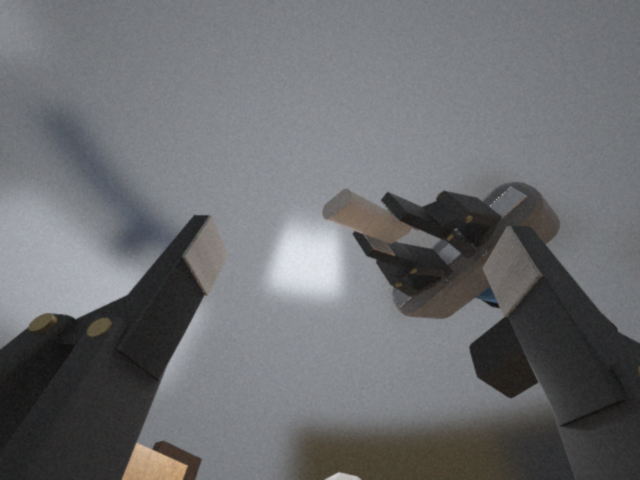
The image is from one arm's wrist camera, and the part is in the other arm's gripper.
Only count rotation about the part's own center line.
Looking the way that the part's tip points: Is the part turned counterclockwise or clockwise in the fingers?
counterclockwise
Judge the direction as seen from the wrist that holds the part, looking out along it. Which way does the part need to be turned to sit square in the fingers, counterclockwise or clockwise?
clockwise
